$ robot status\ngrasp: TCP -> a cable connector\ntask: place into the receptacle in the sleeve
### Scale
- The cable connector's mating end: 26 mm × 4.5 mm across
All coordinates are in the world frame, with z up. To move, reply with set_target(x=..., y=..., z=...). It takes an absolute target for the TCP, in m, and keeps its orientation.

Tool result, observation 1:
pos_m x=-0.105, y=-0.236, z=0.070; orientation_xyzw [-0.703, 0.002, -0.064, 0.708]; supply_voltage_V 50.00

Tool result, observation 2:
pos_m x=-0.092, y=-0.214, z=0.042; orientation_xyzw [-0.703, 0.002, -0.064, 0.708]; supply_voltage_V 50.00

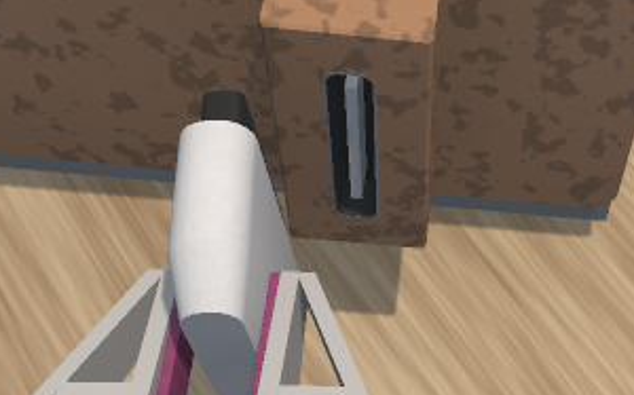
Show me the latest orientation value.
[-0.703, 0.002, -0.064, 0.708]

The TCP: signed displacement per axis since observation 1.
x=0.013, y=0.022, z=-0.028
